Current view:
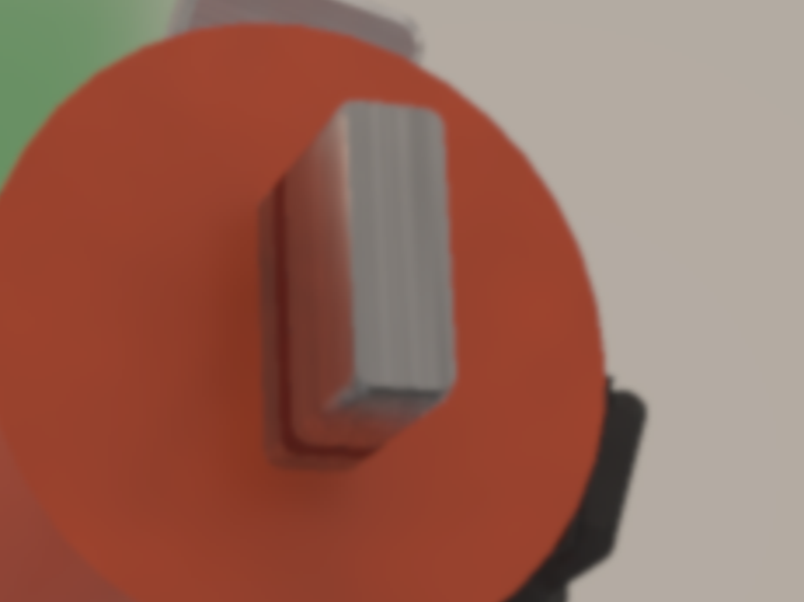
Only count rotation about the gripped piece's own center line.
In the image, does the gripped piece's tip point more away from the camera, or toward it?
Toward
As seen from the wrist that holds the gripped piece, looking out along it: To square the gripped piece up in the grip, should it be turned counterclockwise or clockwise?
Counterclockwise
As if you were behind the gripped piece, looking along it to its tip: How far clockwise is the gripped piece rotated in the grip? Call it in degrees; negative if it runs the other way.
18.3
